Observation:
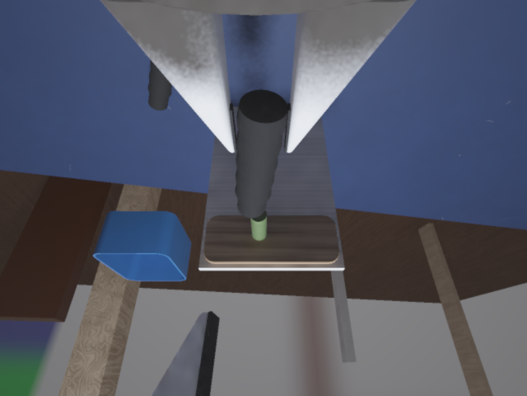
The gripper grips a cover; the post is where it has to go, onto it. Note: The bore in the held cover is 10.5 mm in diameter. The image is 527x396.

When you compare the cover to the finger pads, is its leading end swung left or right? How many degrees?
5 degrees left
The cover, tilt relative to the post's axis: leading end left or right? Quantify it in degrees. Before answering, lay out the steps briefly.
Leading end at (251, 205)
50 mm back along its center line: (258, 144)
If it were straight, that would be at (247, 144)
The difference has a component of 11.7 px right
At about 2.45 px/mm, that's 11.7 / 2.45 = 4.8 mm
Its rear end leans asin(4.8 / 50) = 6° that way, so its leading end points left
Answer: 6 degrees left
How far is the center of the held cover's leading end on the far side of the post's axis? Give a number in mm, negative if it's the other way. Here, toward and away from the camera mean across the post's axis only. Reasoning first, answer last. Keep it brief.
Leading end at (251, 205), post at (258, 214)
Gap along the axis ≈ 9.7 mm
Pushed straight on, it lands at (252, 213)
Its miss has a component of 0.9 px away from the camera
Scale that way ≈ 1.5 px/mm
Offset = 0.9 / 1.5 = 0.6 mm
Answer: +0.6
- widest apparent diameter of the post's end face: 17 px
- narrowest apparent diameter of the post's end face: 15 px
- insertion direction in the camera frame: [0.00, 0.52, 0.85]
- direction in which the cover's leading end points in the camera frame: [-0.10, 0.52, 0.85]
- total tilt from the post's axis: 5 degrees
